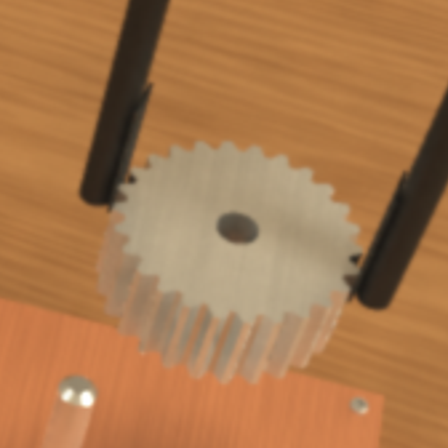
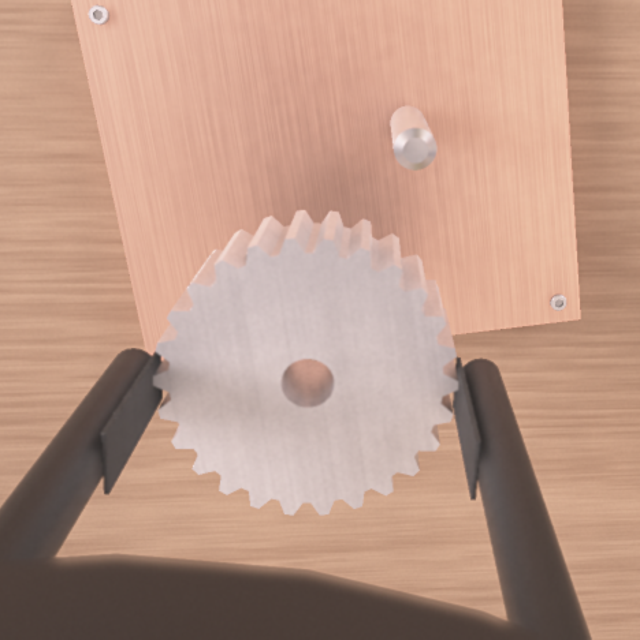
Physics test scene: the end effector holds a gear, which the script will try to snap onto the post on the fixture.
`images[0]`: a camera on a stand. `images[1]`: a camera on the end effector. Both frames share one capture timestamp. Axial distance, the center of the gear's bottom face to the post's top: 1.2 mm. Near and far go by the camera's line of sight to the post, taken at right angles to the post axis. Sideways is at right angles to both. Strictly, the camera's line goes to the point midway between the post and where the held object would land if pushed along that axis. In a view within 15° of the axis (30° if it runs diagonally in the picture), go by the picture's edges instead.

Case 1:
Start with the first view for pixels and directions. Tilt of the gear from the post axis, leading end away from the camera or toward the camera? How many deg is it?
0°
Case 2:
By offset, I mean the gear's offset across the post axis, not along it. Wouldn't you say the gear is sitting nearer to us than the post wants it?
No
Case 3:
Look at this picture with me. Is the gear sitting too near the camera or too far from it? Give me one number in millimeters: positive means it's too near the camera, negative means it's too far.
-36 mm
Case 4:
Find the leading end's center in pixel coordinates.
x=215, y=290
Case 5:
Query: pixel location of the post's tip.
x=79, y=385
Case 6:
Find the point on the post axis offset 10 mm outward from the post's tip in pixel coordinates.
x=88, y=354
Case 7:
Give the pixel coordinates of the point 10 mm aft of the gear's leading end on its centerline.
x=226, y=259
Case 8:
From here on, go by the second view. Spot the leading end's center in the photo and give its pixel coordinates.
x=316, y=339
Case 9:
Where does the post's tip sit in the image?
x=415, y=150
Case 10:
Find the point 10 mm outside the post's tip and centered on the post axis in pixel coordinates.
x=418, y=159
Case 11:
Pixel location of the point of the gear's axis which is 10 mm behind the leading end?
x=312, y=360
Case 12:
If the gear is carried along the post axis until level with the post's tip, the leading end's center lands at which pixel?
x=316, y=336
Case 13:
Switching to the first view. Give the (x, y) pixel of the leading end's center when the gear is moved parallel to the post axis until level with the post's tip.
x=213, y=293
